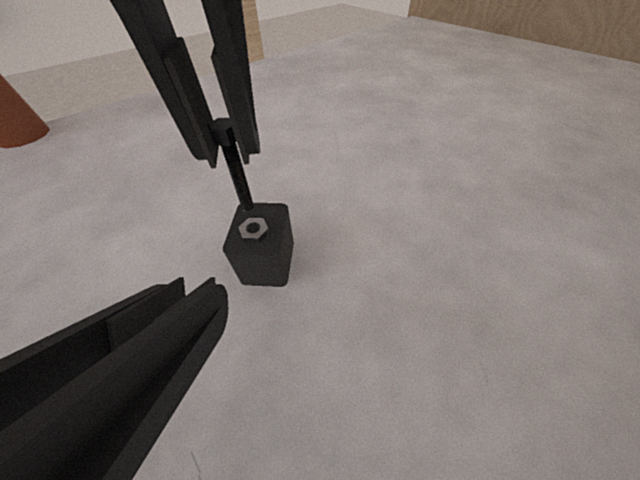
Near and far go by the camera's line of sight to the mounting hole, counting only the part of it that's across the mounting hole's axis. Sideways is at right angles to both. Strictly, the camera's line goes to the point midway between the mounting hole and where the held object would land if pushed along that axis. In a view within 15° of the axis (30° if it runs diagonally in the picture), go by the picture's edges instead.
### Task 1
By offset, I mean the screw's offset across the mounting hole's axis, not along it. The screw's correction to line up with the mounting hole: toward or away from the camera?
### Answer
Toward
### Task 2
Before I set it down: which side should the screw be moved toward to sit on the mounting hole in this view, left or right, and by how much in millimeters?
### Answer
Left, 1 millimeter
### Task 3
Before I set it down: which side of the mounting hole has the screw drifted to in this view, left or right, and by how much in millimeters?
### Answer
Right, 1 millimeter
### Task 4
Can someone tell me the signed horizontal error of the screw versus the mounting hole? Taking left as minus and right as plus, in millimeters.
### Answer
+1 mm
